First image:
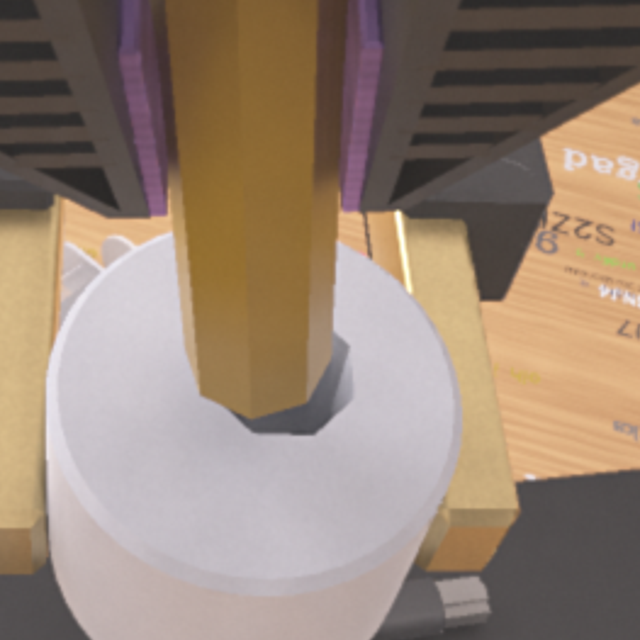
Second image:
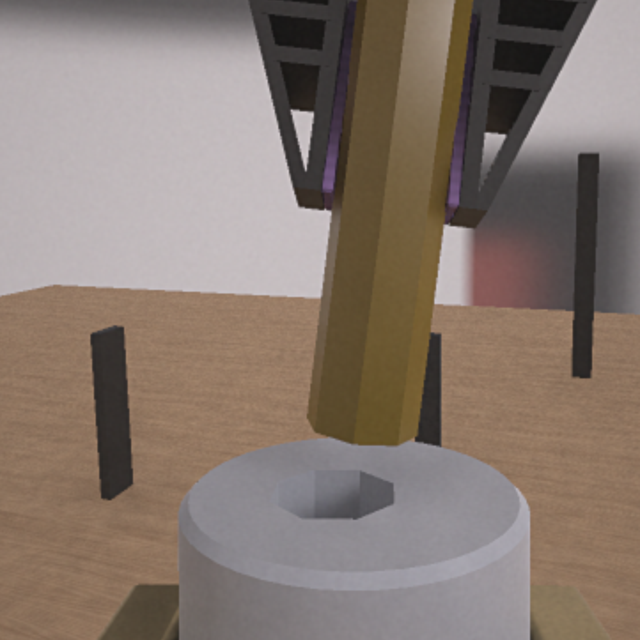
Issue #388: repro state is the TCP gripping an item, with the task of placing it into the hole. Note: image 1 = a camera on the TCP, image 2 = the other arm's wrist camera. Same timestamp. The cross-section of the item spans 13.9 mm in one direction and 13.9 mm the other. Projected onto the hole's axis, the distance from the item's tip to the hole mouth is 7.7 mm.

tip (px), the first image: [257, 353]
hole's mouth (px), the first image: [281, 368]
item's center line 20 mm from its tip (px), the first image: [254, 233]
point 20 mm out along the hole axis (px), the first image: [306, 261]
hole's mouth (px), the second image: [333, 492]
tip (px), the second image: [361, 426]
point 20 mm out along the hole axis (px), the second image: [333, 338]
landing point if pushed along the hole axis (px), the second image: [361, 483]
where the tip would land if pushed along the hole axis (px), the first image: [249, 391]

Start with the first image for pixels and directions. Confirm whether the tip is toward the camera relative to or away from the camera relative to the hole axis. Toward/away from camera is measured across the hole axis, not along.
toward

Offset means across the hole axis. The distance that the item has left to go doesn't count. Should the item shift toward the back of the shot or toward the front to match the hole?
Toward the back

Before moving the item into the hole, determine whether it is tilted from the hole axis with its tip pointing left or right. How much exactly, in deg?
7° right

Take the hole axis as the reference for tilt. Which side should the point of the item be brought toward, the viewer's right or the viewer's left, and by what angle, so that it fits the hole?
The viewer's left, 7°
